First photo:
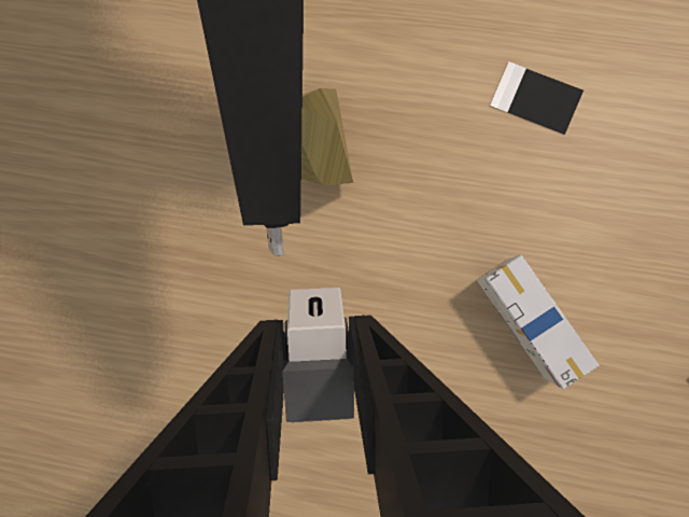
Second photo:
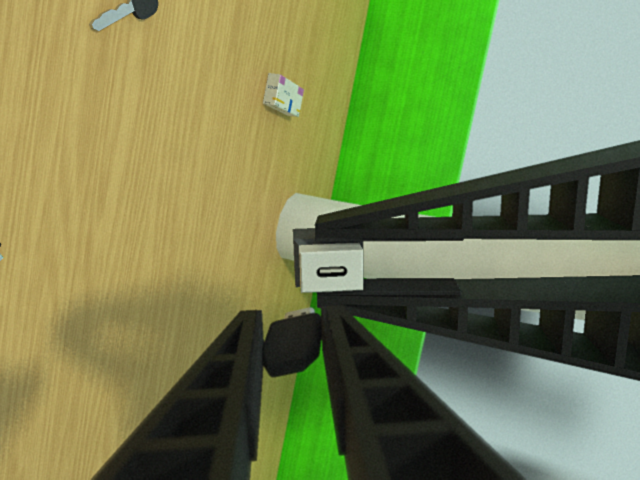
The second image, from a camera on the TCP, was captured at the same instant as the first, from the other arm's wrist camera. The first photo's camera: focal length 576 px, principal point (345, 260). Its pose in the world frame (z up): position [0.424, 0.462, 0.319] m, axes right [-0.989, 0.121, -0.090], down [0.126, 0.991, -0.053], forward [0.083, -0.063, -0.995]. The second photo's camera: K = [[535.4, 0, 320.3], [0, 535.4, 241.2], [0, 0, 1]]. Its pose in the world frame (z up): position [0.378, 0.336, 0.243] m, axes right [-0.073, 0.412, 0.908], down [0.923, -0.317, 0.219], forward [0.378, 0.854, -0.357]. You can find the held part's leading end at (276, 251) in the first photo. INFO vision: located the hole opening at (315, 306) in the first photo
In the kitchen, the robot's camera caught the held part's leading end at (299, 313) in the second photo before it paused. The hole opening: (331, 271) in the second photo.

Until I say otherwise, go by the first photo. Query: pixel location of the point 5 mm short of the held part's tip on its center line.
(274, 230)
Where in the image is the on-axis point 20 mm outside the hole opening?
(311, 220)
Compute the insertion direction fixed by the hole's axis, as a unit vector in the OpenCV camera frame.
[0.02, 0.91, 0.42]
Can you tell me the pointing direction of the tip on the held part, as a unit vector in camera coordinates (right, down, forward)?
[0.06, 0.95, 0.29]
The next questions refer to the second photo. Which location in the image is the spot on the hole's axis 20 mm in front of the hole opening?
(339, 297)
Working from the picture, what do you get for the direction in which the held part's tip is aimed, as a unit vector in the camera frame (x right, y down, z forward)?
[0.07, -0.30, 0.95]
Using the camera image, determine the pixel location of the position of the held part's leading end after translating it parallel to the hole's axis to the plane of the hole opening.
(298, 301)
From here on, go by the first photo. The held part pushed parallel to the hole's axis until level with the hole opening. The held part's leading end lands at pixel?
(278, 287)
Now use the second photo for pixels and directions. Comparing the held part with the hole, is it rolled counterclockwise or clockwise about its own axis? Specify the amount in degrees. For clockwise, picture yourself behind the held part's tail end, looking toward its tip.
13.8 deg counterclockwise
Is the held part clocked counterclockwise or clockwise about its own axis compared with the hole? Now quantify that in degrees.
13.8 deg counterclockwise
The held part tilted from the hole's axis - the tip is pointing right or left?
Right
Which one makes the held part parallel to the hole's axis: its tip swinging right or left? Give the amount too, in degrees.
8.1 deg left
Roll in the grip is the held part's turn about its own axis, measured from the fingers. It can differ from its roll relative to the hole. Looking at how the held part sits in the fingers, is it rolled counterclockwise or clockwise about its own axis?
Counterclockwise
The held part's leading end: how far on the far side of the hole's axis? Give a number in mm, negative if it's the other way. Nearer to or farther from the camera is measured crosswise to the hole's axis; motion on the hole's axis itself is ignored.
7.0
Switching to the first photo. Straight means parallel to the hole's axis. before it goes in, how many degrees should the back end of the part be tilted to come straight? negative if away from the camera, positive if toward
+8.0°
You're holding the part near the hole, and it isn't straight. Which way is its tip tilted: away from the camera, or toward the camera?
toward
